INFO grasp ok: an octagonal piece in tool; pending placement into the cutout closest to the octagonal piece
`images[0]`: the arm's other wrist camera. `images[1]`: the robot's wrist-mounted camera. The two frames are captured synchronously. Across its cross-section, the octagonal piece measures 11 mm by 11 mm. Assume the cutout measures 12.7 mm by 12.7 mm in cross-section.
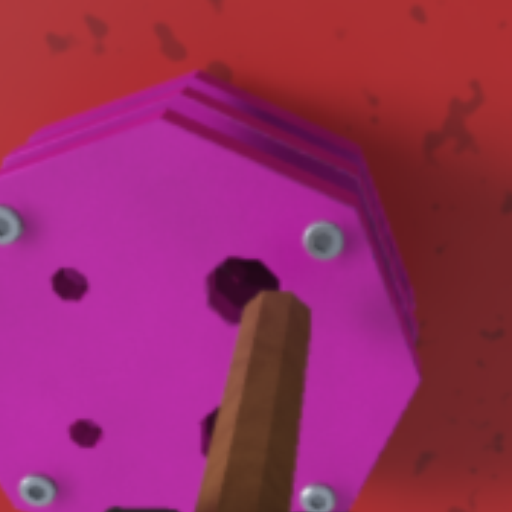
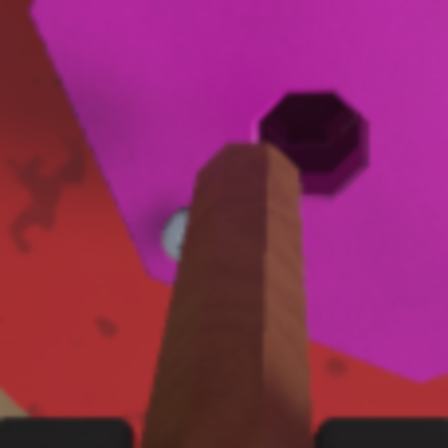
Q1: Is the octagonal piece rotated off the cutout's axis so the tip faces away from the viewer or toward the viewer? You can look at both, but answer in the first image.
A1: toward
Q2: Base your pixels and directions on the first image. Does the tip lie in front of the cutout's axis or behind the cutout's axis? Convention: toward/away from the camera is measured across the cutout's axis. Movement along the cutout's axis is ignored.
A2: in front
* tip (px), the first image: [278, 320]
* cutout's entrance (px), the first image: [244, 292]
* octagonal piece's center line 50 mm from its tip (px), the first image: [245, 506]
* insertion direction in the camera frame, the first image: [-0.03, -0.48, 0.88]
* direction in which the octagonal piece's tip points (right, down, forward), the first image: [-0.03, -0.52, 0.85]
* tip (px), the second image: [247, 192]
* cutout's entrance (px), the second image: [310, 144]
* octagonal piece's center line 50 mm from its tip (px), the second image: [232, 407]
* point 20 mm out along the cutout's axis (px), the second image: [315, 206]
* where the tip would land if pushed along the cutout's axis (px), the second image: [250, 151]
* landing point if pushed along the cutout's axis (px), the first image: [284, 289]
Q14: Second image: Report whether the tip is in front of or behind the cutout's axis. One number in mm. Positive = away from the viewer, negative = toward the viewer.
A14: +1
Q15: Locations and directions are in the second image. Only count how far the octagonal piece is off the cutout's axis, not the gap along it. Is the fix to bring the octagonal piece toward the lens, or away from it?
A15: Toward the lens, 1 mm.
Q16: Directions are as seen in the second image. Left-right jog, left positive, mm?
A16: -7 mm
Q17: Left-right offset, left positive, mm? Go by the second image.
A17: 7 mm
